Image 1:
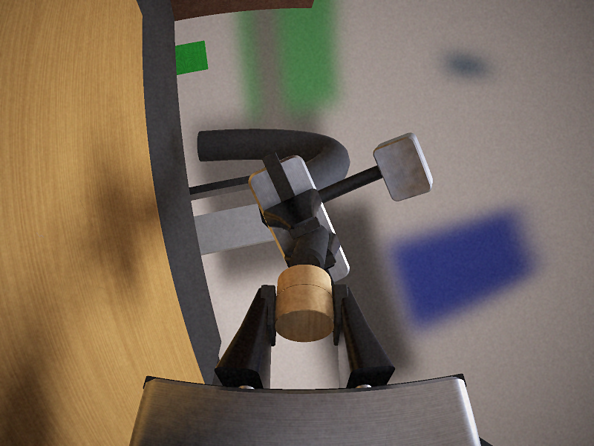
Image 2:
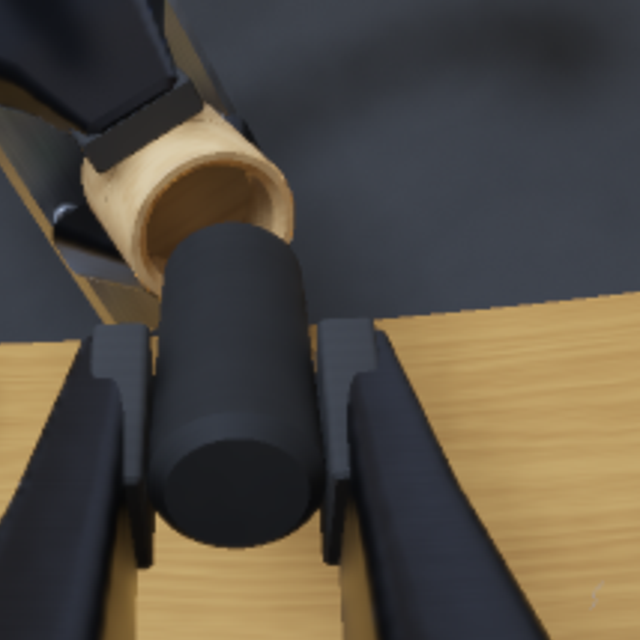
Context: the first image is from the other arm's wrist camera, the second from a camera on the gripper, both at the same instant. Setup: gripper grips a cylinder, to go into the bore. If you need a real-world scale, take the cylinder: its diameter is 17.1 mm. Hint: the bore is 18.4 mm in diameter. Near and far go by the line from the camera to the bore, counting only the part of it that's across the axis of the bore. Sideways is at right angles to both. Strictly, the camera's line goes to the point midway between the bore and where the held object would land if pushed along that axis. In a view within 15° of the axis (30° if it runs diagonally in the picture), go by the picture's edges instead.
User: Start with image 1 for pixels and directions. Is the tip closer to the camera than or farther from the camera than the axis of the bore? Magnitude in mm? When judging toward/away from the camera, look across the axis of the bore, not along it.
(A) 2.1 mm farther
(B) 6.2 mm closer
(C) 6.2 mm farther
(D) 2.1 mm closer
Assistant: A
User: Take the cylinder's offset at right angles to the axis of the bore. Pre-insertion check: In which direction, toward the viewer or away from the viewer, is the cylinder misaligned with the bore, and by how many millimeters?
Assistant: Away from the viewer, 2.1 mm
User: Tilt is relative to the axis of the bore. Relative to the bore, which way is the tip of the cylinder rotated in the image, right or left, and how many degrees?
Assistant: Left, 8 degrees
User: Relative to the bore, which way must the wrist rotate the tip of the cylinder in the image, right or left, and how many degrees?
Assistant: Right, 8 degrees
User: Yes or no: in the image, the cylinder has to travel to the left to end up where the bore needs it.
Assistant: Yes
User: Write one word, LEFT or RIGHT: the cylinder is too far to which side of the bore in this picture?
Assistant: RIGHT
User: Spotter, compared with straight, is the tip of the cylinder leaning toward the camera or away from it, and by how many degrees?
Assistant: Toward the camera, 19°
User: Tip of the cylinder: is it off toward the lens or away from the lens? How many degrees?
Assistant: Toward the lens, 19°
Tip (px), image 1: (306, 265)
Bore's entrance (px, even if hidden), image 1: (304, 282)
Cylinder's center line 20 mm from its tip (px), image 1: (311, 249)
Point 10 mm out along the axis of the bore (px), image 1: (304, 266)
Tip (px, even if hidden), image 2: (232, 276)
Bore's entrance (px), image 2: (214, 232)
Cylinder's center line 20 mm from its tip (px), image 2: (234, 366)
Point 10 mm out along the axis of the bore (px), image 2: (242, 264)
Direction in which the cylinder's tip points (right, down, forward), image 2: [0.03, -0.33, 0.94]
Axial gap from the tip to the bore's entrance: 12.7 mm
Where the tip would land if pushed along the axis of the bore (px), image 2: (197, 234)
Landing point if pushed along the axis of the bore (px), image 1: (306, 285)
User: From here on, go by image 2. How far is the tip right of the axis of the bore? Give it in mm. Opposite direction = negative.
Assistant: -1.9
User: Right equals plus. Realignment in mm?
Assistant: 1.9 mm
